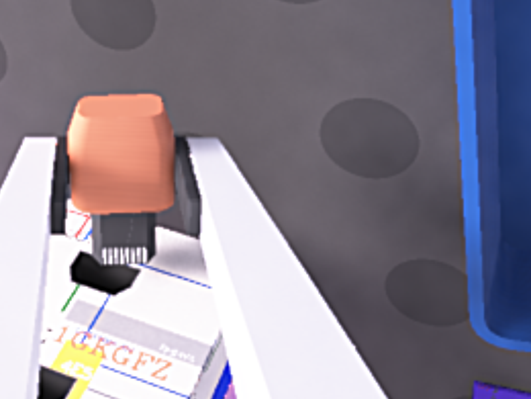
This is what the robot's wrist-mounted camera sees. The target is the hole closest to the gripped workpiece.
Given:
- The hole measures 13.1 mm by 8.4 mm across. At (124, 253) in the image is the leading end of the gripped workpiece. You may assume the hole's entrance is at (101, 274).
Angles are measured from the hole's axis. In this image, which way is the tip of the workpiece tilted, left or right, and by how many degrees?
Right, 2 degrees
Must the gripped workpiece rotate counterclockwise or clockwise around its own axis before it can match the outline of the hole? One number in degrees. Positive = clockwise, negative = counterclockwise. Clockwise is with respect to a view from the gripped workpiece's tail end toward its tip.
25
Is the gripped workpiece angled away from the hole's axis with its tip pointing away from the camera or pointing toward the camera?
Toward
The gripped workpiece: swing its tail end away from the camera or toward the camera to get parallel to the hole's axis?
Toward
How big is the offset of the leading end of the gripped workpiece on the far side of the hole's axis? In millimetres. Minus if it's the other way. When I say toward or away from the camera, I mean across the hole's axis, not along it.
1.4
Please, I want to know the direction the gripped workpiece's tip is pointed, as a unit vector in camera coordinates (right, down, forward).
[0.04, 0.86, 0.50]
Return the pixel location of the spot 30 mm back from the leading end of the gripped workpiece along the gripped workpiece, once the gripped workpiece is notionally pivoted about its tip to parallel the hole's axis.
(126, 132)
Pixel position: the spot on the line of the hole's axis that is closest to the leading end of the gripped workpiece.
(101, 258)
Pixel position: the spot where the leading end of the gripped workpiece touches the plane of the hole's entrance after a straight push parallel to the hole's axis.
(124, 269)
